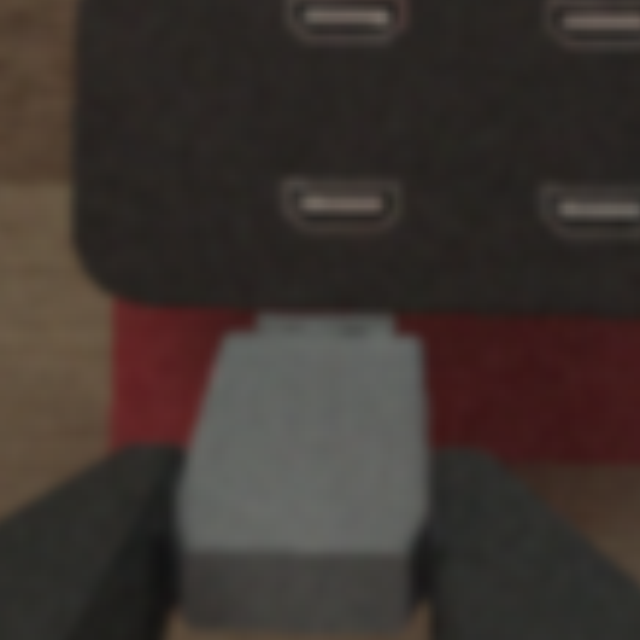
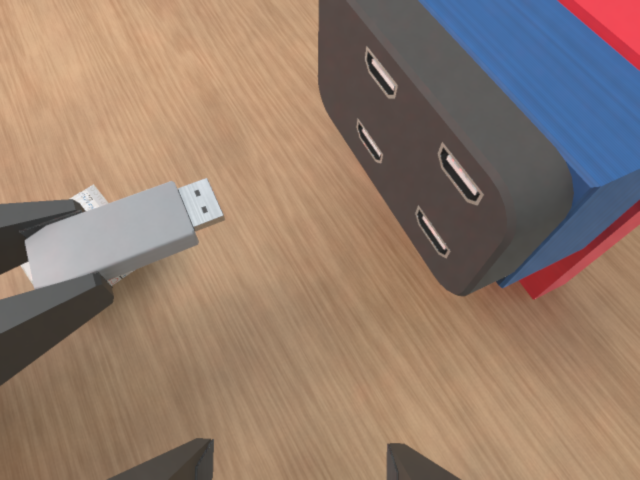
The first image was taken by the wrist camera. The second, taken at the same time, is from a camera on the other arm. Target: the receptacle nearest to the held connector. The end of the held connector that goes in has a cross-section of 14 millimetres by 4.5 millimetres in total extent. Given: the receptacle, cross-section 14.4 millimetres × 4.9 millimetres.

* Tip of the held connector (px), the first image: [326, 337]
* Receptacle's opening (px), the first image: [342, 206]
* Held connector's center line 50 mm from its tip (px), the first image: [295, 590]
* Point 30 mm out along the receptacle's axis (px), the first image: [333, 275]
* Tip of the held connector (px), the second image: [216, 200]
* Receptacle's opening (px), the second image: [369, 143]
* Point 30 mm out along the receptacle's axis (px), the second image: [280, 176]
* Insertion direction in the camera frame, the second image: [0.90, -0.38, 0.22]
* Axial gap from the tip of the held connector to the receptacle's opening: 49.9 mm
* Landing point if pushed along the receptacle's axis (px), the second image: [368, 143]
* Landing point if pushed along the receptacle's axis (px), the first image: [342, 206]
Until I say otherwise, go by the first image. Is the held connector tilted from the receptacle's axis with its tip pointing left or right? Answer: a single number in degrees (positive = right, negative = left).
0
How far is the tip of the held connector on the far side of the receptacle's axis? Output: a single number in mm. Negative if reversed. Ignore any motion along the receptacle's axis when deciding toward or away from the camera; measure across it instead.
+0.1
